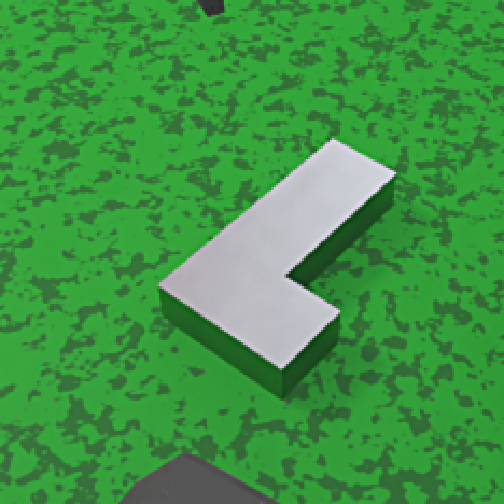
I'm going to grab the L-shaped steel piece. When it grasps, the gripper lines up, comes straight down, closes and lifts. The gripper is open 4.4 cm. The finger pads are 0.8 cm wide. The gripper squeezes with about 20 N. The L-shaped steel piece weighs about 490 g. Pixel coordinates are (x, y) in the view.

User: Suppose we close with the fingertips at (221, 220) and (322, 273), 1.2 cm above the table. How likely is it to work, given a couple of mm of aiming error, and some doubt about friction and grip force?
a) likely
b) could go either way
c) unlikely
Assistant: a
